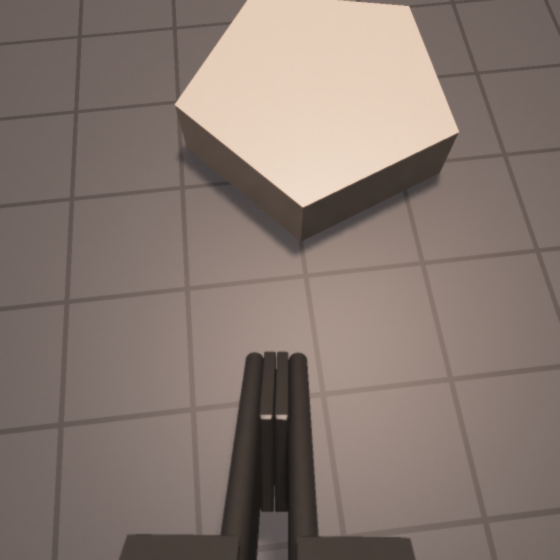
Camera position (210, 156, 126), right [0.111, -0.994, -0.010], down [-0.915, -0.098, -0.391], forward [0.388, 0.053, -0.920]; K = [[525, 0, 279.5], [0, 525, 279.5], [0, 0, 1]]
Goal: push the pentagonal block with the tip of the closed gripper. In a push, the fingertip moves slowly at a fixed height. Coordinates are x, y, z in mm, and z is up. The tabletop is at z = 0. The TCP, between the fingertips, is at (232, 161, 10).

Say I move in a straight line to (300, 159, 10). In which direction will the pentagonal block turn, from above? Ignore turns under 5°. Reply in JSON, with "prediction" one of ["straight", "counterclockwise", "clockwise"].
{"prediction": "straight"}

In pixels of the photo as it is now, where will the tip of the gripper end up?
(311, 142)

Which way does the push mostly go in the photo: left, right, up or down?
up

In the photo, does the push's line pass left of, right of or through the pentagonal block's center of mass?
Through it

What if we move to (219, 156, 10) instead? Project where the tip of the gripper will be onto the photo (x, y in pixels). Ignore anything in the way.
(290, 455)
